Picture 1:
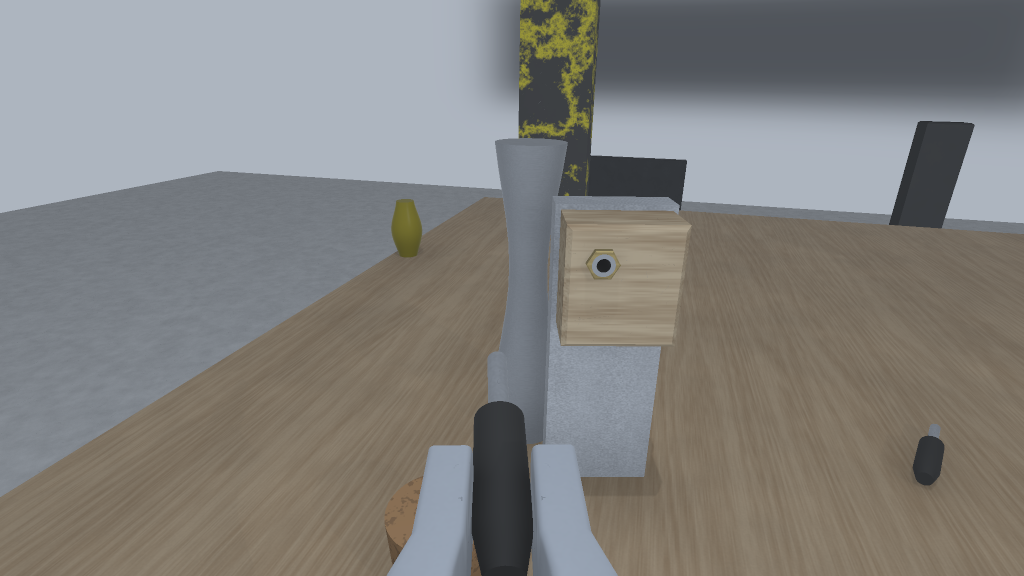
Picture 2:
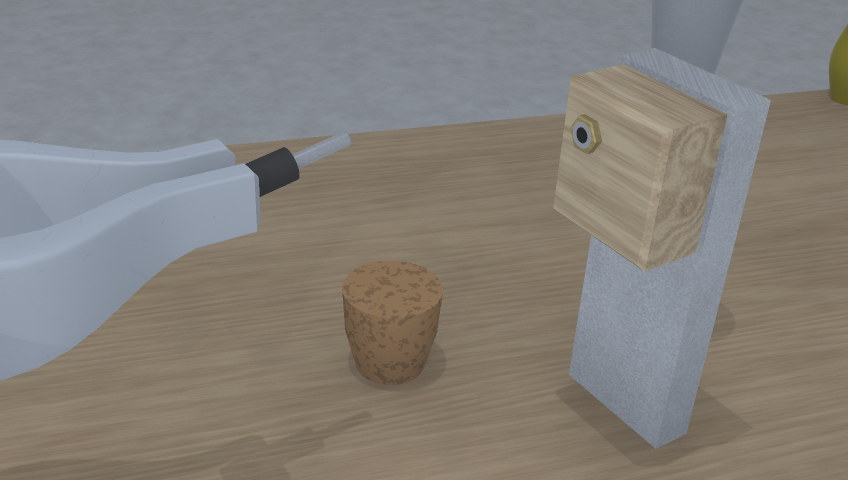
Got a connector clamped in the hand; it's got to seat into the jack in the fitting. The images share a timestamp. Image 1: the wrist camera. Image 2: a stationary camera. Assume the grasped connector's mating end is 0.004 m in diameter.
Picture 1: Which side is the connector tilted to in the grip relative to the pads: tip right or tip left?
Left

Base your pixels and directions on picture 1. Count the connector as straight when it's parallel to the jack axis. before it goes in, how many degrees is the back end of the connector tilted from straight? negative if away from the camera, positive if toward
-10°

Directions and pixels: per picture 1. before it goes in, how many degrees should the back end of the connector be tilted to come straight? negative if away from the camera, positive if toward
+10°

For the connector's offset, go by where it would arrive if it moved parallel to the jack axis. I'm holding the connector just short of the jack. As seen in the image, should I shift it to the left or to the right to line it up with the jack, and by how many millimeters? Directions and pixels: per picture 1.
To the right, 31 mm

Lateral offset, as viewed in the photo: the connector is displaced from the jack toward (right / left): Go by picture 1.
Left
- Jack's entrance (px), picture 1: (603, 265)
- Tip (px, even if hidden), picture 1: (497, 357)
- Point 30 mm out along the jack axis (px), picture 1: (623, 304)
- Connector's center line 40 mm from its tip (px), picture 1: (502, 530)
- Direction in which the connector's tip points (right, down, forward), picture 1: [-0.05, -0.52, 0.85]
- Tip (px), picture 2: (348, 137)
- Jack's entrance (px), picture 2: (581, 135)
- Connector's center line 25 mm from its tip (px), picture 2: (266, 174)
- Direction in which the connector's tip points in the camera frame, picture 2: [0.81, -0.42, 0.41]
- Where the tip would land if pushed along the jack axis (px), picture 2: (509, 100)
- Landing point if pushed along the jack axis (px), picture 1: (500, 271)

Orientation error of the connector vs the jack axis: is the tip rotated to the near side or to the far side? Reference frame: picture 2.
Near side

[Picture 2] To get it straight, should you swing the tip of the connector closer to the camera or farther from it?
farther
